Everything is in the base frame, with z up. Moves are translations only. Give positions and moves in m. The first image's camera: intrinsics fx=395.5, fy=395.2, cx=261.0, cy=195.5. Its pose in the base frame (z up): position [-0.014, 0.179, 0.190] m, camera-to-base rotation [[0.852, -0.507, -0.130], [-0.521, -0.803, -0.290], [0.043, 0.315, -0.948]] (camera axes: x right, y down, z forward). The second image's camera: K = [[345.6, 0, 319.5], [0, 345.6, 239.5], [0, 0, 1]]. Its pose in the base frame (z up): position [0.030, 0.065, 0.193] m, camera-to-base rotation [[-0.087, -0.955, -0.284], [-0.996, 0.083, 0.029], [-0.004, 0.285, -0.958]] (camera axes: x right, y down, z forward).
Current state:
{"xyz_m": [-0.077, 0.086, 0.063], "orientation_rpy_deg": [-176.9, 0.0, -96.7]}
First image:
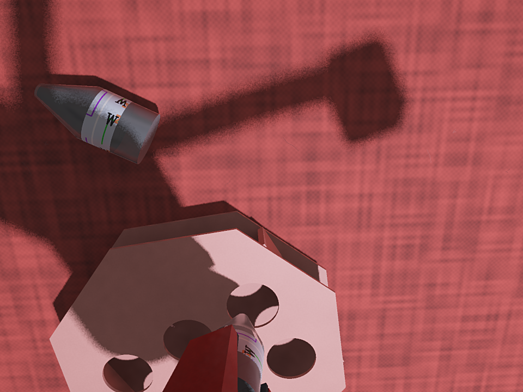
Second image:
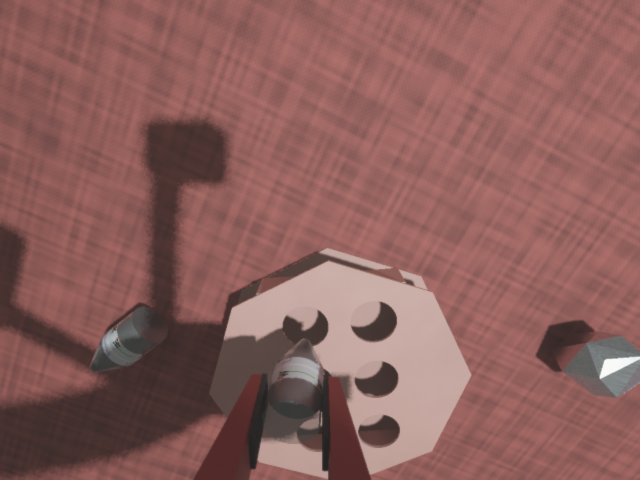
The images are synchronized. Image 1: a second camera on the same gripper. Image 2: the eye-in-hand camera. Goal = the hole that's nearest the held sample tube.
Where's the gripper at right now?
[-0.077, 0.086, 0.063]
